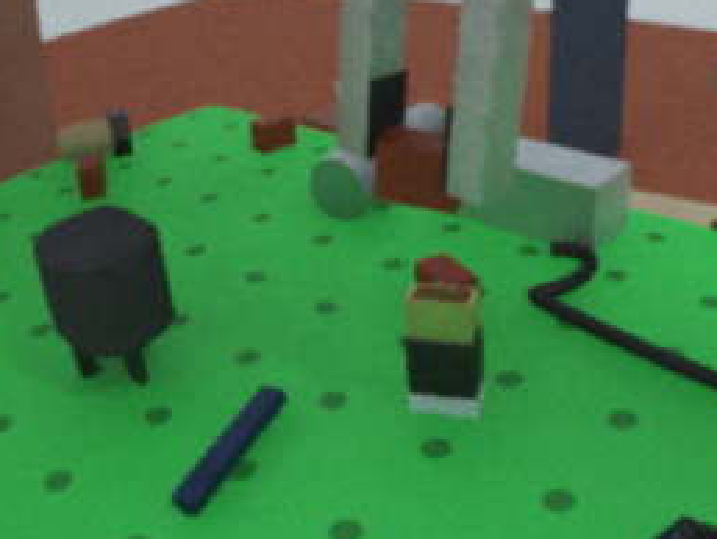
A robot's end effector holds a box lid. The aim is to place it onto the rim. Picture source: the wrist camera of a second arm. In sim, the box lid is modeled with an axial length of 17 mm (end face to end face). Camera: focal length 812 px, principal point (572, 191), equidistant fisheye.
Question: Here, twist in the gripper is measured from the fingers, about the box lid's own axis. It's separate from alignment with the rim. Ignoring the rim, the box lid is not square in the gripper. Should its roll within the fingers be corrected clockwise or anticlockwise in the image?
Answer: Clockwise

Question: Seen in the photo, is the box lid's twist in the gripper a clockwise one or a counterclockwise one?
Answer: It's a counterclockwise twist.

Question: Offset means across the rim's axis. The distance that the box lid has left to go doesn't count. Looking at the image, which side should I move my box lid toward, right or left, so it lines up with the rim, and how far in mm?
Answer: Right, 4.5 mm

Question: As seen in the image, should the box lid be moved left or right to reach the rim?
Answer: Right

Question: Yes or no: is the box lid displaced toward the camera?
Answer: No

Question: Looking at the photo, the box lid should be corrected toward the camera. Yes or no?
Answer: Yes

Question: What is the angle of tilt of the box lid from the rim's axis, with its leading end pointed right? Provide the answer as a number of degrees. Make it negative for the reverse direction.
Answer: -5

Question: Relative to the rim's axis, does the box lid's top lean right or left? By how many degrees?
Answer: right, 5 deg
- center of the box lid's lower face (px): (421, 197)
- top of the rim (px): (441, 294)
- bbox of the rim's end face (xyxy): [404, 282, 478, 306]
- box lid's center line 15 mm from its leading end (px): (424, 146)
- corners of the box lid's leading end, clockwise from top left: (390, 181), (467, 194), (455, 215), (374, 200)
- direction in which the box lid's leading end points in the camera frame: [-0.13, 0.90, 0.42]
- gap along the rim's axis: 28.5 mm
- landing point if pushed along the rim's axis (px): (425, 289)
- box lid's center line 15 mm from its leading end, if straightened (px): (419, 145)
